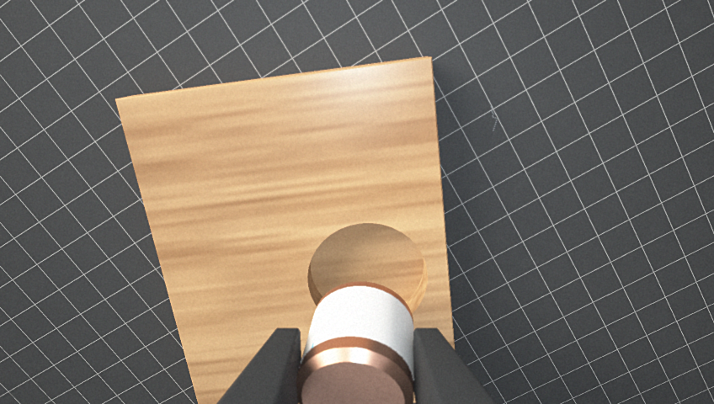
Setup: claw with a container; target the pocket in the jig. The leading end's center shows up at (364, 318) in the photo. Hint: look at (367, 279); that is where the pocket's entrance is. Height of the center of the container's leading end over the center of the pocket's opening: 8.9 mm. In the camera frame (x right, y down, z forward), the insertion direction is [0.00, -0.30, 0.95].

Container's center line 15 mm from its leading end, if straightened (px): (365, 350)
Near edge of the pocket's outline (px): (365, 223)
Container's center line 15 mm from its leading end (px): (358, 356)

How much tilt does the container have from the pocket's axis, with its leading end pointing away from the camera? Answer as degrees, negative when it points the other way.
-8

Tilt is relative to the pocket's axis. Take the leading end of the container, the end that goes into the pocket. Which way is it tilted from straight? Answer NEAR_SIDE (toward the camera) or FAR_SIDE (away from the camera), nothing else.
NEAR_SIDE

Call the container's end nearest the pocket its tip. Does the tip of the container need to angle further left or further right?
Further left

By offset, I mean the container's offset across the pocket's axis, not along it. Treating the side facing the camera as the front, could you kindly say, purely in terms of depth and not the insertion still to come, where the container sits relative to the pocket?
Behind it

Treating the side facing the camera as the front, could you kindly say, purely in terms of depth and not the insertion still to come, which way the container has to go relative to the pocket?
Toward the front
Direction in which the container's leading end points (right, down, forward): [0.10, -0.42, 0.90]
